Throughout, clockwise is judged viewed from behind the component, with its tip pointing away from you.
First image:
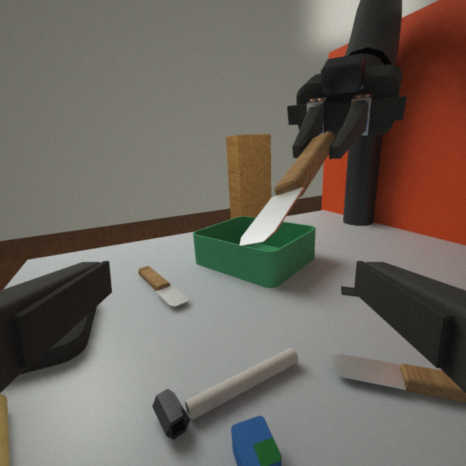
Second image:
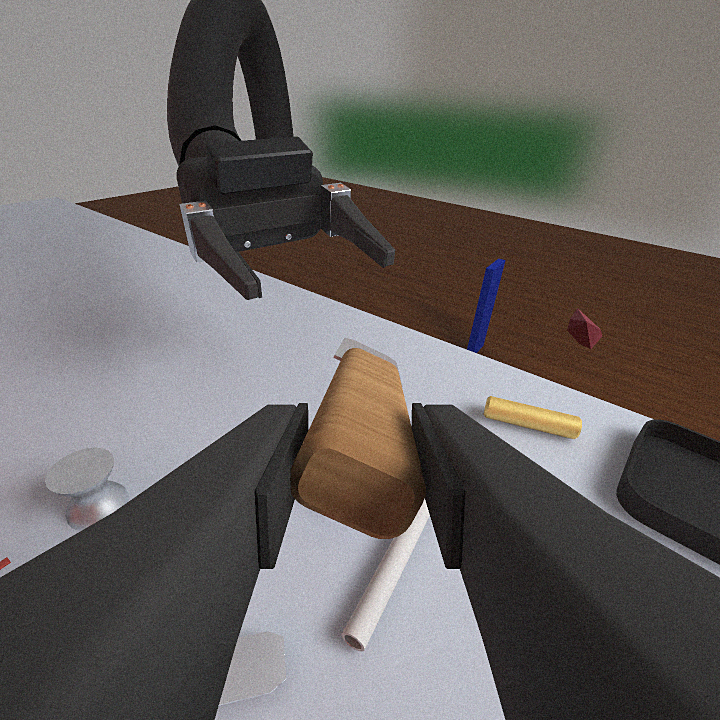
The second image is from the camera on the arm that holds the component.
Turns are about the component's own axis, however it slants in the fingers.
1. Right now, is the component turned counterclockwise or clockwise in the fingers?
Clockwise
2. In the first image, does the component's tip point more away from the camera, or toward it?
Toward
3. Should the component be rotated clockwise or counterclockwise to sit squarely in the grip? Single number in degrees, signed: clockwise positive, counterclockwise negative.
-25
